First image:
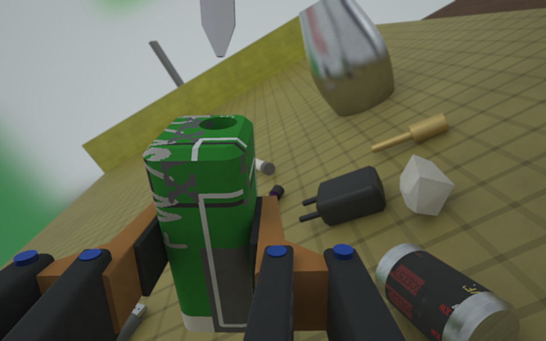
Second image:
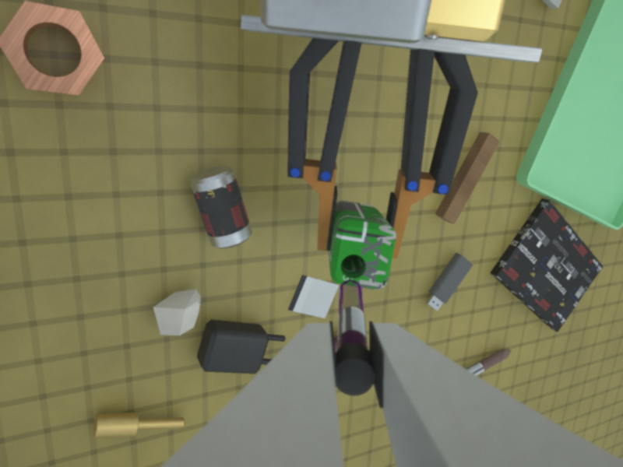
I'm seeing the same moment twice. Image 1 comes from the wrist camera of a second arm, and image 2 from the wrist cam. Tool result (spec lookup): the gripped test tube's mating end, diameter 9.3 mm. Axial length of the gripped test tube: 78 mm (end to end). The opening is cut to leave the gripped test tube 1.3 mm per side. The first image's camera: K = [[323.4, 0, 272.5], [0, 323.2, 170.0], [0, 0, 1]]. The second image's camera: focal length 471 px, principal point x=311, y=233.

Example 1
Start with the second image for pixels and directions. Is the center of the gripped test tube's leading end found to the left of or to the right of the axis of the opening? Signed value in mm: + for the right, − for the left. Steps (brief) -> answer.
Tip at x=350, y=283, opening at x=353, y=266
Gap along the axis ≈ 19.2 mm
Pushed straight in, it lands at x=347, y=271
Its miss has a component of 6.7 px to the left
Scale that way ≈ 2.13 px/mm
Offset = 6.7 / 2.13 = 3.1 mm
=> -3.1
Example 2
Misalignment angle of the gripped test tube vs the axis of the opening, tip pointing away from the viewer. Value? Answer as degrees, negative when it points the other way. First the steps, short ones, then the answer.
If it were straight, the gripped test tube would be seen about 18° from end-on
It's seen about 19° from end-on
Its tail end leans 19 - 18 = 1° away from the viewer, so its tip points toward the viewer
=> -1
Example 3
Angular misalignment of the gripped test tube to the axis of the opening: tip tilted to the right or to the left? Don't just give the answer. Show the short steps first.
Tip at x=350, y=283
50 mm back along its center line: x=352, y=332
If it were straight, that would be at x=360, y=330
The difference has a component of 8.4 px to the left
At about 3.06 px/mm, that's 8.4 / 3.06 = 2.7 mm
Its tail end leans asin(2.7 / 50) = 3° that way, so its tip points to the right
=> right
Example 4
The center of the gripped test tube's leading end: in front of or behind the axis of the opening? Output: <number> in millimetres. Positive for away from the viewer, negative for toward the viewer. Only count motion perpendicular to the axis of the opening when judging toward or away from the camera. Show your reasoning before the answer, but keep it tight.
The second image: tip at x=350, y=283, opening at x=353, y=266
The first image: tip at x=220, y=56, opening at x=218, y=123
Let g be the gap along the axis, d the offset away from the second image's camera, and s the offset to the right in the second image
s ≈ -3.2 mm
In the second image it looks 6.7 mm out along the axis: 0.28 g + 0.96 d + 0.02 s = 6.7
In the first image it looks 18.8 mm out along the axis: 0.95 g + 0.32 d - 0.05 s = 18.8
Solving: g = 19.1 mm, d = 1.5 mm
=> 1.5
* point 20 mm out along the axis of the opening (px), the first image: x=210, y=55
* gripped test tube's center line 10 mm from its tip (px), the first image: x=218, y=18
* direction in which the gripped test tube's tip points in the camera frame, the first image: [-0.01, 0.90, 0.44]
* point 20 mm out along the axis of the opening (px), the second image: x=356, y=279
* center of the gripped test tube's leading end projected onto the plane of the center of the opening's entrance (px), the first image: x=227, y=120
